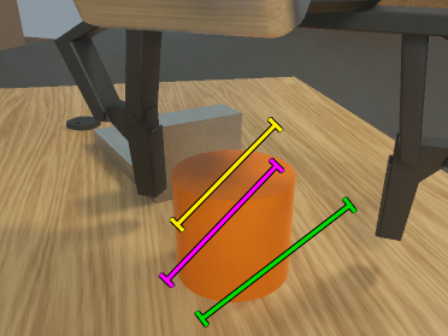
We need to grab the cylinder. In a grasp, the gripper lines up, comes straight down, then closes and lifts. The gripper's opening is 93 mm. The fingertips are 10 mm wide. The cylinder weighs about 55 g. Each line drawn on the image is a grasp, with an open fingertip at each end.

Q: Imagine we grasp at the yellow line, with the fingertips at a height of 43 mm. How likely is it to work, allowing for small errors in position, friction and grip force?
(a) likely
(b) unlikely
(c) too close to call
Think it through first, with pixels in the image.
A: Open fingertips: (177, 224) and (275, 124)
Way in: clear.
Between the pads: nothing. They close 3 mm short of it.
Answer: b
